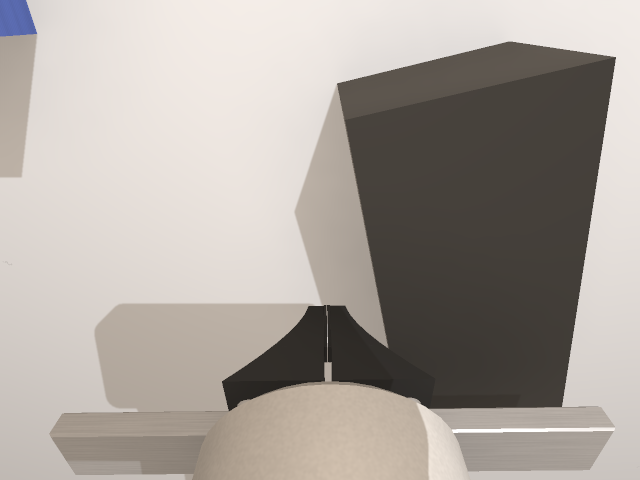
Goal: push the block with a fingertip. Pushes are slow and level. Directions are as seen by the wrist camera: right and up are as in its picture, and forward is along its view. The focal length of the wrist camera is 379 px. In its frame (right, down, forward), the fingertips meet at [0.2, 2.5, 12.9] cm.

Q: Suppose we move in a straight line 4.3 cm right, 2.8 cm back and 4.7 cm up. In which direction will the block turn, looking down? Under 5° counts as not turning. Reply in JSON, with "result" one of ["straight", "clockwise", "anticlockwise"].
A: {"result": "clockwise"}

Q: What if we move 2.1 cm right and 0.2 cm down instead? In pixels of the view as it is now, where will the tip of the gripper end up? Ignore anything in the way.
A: [388, 317]

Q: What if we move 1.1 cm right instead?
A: [359, 312]
